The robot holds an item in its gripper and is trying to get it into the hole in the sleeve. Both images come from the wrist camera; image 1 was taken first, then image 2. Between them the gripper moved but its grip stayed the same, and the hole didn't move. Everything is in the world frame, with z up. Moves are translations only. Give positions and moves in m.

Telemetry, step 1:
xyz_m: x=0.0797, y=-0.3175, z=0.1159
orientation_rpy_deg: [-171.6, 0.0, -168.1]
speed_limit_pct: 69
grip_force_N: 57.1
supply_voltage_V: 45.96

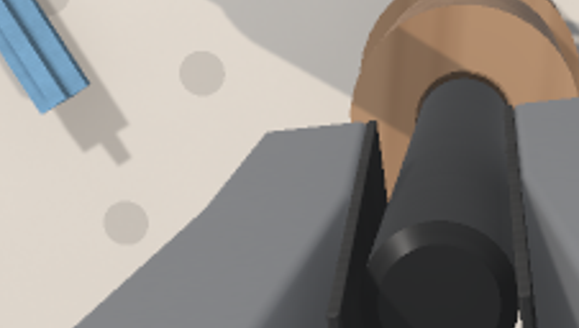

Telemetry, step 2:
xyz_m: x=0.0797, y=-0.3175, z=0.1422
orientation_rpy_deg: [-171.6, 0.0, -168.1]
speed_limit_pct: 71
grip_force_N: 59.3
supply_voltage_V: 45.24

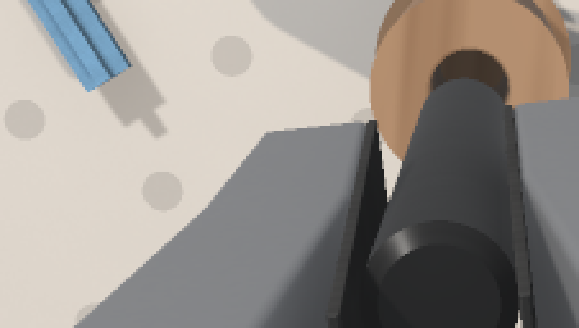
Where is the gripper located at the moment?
x=0.0797, y=-0.3175, z=0.1422

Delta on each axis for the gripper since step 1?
x=0.0000, y=0.0000, z=0.0263
